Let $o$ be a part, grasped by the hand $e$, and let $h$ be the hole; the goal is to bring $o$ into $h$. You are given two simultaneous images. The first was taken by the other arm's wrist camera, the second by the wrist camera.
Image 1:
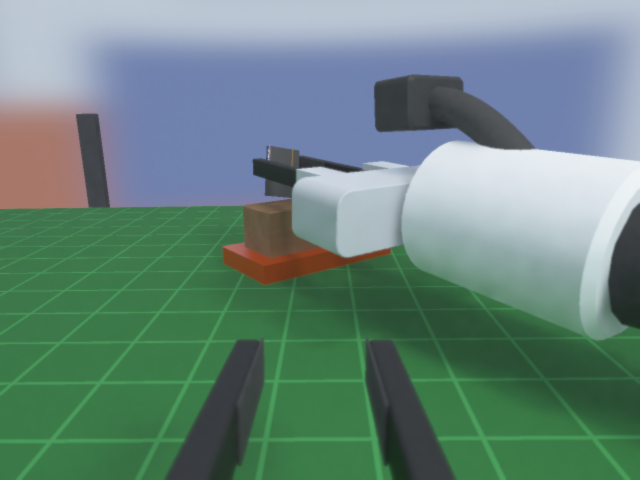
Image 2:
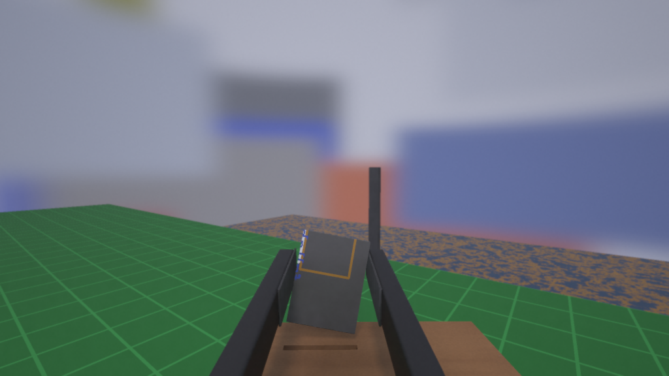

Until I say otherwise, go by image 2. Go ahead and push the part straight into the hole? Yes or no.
No. Swing the part's rear end 10.8° left and 7.9° to the near side, pivoting on its leading end. Shift the part 5.0 mm to the near side. Then push it straight in.
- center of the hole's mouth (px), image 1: (285, 204)
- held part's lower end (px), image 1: (281, 197)
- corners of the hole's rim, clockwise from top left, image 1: (268, 206), (300, 201), (302, 202), (270, 206)
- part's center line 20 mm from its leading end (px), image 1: (282, 166)
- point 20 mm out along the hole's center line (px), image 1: (284, 173)
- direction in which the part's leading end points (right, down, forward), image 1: [-0.05, 1.00, 0.03]
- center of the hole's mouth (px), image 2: (320, 347)
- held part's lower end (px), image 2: (320, 327)
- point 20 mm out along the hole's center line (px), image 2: (320, 288)
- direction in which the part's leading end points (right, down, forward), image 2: [-0.18, 0.98, -0.08]
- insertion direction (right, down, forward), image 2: [0.00, 1.00, 0.06]
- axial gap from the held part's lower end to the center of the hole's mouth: 4.2 mm
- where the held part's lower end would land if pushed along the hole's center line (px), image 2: (320, 338)
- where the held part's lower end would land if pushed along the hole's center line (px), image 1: (281, 203)
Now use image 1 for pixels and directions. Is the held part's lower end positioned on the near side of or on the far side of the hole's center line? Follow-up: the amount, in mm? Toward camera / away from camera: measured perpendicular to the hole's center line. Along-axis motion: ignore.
4.2 mm to the far side
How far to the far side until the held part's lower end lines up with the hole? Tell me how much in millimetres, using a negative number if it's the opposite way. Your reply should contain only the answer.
-4.2
